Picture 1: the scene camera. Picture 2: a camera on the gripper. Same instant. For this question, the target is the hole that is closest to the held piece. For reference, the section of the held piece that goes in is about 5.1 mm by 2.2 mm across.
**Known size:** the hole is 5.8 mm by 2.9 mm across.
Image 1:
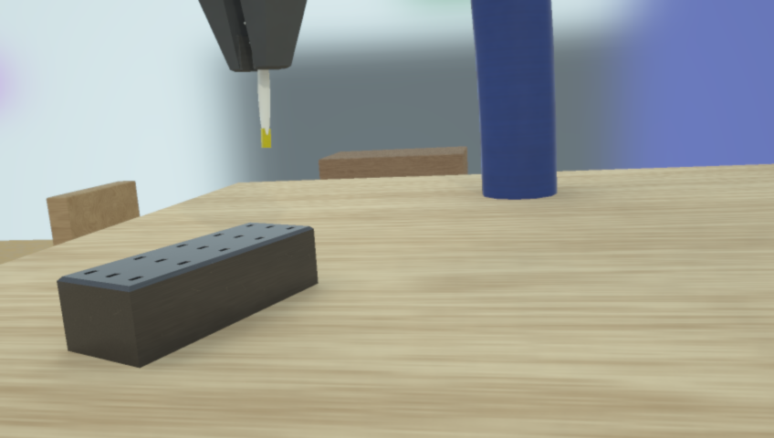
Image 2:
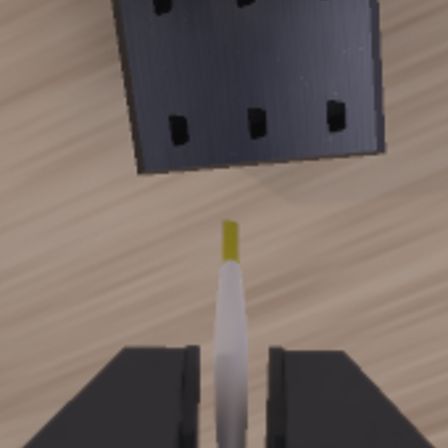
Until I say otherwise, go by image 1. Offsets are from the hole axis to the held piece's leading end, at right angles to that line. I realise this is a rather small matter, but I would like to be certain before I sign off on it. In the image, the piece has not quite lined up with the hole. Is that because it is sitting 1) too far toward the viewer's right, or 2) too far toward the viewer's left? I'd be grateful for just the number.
1

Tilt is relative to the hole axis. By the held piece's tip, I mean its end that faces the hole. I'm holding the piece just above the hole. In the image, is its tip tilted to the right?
No

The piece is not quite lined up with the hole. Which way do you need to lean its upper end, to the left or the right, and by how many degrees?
To the left, 3.2°

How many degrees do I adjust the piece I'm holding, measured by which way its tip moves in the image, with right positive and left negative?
3.2°

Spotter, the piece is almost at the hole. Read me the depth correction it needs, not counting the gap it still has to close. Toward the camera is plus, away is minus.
-4.0 mm

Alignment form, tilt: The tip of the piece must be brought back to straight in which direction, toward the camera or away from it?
The tip must be brought back 4.3° away from the camera.

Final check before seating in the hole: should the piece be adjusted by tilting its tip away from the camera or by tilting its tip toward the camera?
It should be adjusted by tilting its tip 4.3° away from the camera.

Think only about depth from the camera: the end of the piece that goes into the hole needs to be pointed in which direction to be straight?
Away from the camera
